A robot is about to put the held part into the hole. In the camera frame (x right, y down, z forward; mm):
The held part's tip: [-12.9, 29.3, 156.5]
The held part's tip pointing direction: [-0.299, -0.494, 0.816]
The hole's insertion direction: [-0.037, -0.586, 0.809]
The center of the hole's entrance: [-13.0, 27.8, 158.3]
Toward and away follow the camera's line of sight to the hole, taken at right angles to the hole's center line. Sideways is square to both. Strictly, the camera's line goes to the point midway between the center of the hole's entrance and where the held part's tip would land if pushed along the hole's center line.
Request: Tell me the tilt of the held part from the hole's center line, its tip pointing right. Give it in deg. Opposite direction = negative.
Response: -14.8
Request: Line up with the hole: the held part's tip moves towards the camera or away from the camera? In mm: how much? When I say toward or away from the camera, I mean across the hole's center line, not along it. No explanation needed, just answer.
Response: towards, 0.1 mm
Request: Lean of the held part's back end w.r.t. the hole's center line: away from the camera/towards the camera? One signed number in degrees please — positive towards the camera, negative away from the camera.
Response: 5.9
